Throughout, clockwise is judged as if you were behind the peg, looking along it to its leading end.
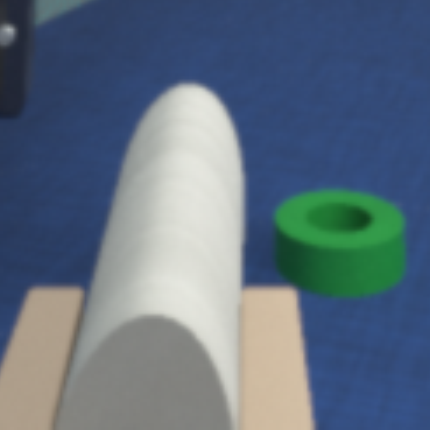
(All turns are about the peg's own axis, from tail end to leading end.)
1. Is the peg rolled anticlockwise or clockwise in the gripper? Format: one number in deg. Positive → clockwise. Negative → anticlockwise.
6

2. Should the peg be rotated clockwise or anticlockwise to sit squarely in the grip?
Anticlockwise
